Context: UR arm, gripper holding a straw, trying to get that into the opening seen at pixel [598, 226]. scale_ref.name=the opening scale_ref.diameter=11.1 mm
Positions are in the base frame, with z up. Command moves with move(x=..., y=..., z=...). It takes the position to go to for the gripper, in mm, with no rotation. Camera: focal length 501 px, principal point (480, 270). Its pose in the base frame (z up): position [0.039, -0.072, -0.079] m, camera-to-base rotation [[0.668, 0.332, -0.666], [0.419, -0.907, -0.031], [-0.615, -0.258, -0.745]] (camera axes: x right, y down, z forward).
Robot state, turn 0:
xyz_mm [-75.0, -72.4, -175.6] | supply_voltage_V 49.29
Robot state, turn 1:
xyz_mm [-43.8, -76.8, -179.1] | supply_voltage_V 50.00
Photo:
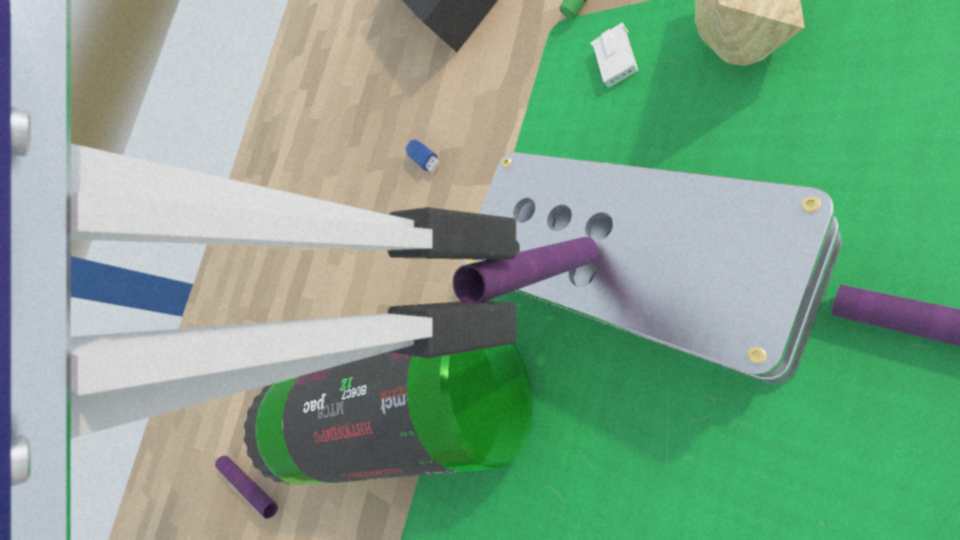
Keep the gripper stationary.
move(x=-43.8, y=-76.8, z=-179.1)
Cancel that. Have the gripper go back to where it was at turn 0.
move(x=-75.0, y=-72.4, z=-175.6)
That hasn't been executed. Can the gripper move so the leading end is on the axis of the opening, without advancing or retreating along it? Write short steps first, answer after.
Now at [-43.8, -76.8, -179.1]
Move by [-0.4, 10.3, 0.0]
x: -43.8 - 0.4 = -44.2
y: -76.8 + 10.3 = -66.5
z: -179.1 + 0.0 = -179.1
Answer: move(x=-44.2, y=-66.5, z=-179.1)
